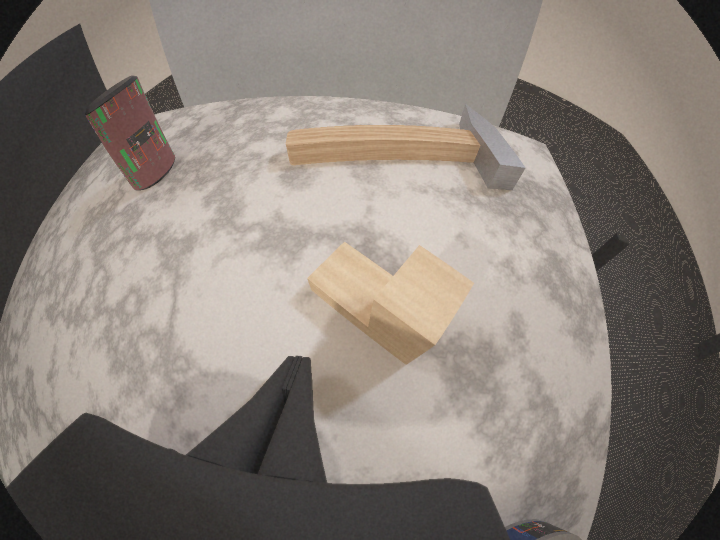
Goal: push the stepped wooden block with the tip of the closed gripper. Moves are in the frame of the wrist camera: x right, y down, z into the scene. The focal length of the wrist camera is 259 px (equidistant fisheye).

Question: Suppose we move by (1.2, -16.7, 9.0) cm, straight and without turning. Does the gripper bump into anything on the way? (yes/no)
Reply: yes

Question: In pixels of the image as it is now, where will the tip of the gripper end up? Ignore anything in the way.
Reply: (338, 143)

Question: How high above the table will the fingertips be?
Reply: 1.5 cm
